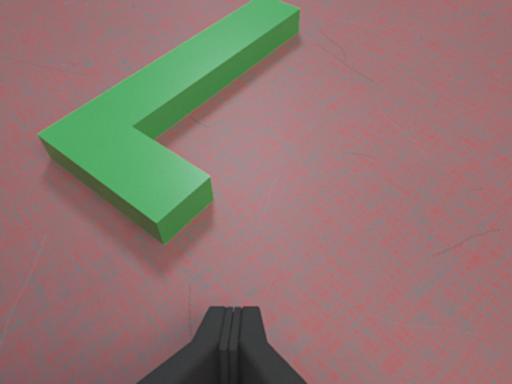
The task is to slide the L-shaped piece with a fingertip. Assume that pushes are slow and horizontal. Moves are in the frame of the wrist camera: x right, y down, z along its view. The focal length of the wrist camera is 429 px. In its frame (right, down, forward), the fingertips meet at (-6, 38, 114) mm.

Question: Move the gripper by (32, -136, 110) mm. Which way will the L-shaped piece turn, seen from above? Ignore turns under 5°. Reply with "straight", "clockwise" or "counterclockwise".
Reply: straight
